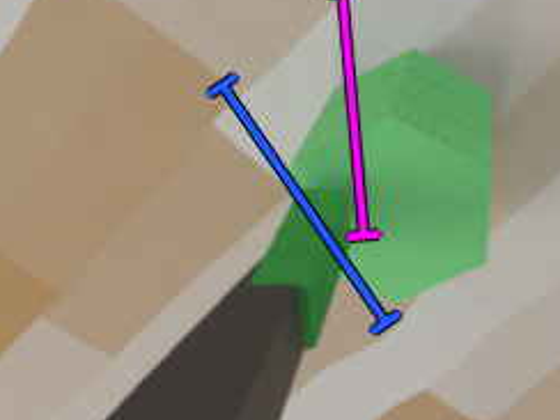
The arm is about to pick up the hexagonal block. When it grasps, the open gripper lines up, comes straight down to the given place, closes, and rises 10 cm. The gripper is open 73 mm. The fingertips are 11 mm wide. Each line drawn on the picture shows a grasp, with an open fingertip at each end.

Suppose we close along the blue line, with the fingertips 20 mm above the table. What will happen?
A finger catches its edge, and pushes it aside.
